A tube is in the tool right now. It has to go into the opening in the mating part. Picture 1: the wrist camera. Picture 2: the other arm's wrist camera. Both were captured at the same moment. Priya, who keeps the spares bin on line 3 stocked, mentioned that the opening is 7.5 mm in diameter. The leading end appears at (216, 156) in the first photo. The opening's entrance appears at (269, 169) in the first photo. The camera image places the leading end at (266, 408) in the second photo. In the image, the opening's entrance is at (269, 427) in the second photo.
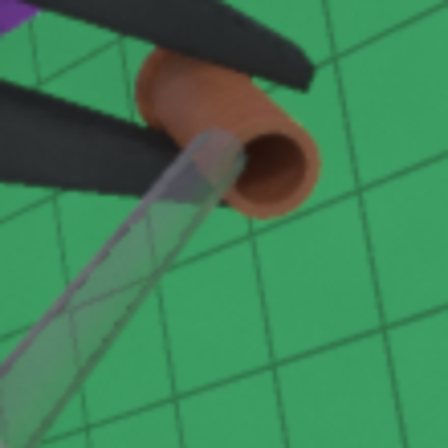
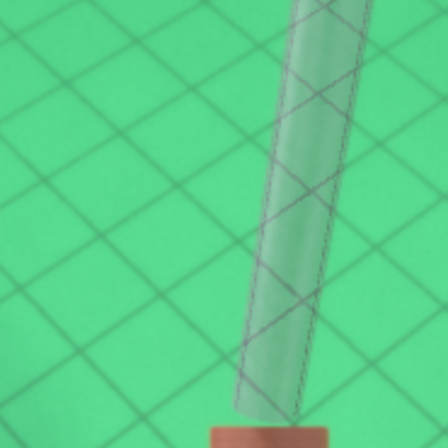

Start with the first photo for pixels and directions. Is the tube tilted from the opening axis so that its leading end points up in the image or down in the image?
Up
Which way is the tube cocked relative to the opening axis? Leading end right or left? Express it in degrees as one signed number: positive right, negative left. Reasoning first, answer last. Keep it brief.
Leading end at (216, 156)
50 mm back along its center line: (63, 347)
If it were straight, that would be at (383, 345)
The difference has a component of 300.3 px left
At about 13.48 px/mm, that's 300.3 / 13.48 = 22.3 mm
Its back end leans asin(22.3 / 50) = 26° that way, so its leading end points right
Answer: 26
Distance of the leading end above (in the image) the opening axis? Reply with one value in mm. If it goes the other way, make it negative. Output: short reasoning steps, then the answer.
Leading end at (216, 156), opening at (269, 169)
Gap along the axis ≈ 1.4 mm
Pushed straight in, it lands at (213, 152)
Its miss has a component of 17.5 px up in the image
Scale that way ≈ 9.92 px/mm
Offset = 17.5 / 9.92 = 1.8 mm
Answer: 1.8
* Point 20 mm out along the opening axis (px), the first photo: (329, 232)
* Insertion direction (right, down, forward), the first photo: [-0.04, -0.38, 0.93]
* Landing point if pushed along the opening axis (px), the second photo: (266, 425)
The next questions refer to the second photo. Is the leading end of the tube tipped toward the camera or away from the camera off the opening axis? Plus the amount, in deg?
Away, 25 degrees
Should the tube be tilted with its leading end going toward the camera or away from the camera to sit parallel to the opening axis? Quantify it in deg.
Toward, 25 degrees
